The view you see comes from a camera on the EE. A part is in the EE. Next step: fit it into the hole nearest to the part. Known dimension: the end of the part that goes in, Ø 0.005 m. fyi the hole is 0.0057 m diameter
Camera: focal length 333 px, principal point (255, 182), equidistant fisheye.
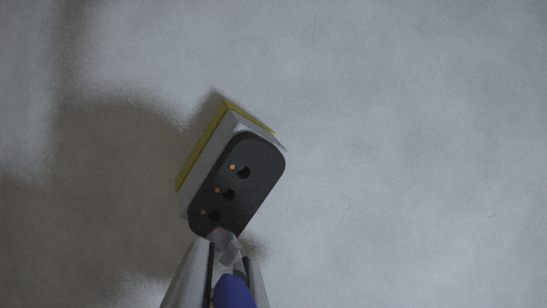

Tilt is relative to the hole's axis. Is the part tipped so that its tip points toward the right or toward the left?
Its tip points toward the right.
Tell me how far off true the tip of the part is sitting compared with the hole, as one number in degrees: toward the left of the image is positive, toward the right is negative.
-2°
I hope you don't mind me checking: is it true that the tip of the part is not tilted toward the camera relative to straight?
Yes
